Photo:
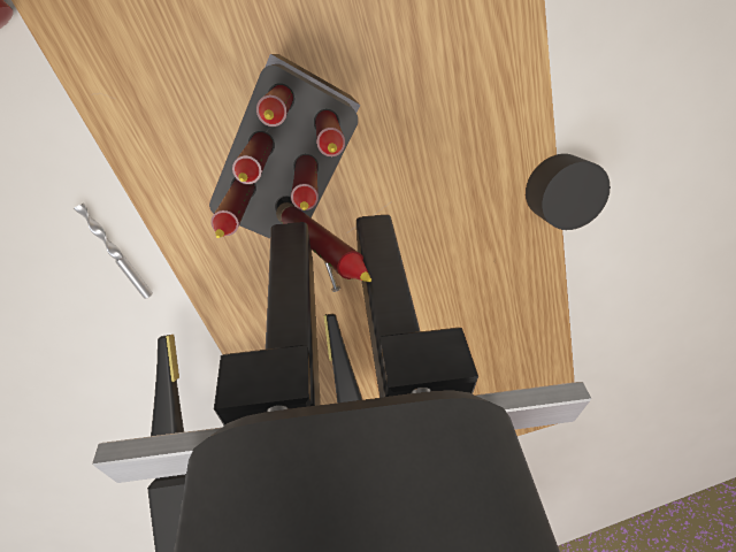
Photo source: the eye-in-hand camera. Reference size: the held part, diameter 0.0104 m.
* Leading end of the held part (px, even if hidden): (286, 212)
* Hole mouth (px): (287, 207)
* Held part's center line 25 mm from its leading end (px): (303, 226)
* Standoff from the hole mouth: 11.2 mm
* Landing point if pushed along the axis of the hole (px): (287, 205)
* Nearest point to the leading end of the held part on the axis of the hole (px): (286, 214)
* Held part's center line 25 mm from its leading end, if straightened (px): (283, 231)
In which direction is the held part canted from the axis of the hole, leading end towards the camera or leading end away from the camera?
Away
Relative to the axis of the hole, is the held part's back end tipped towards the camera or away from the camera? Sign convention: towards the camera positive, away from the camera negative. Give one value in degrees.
+8
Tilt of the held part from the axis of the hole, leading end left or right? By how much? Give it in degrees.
19 degrees left
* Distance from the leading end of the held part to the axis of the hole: 0.8 mm
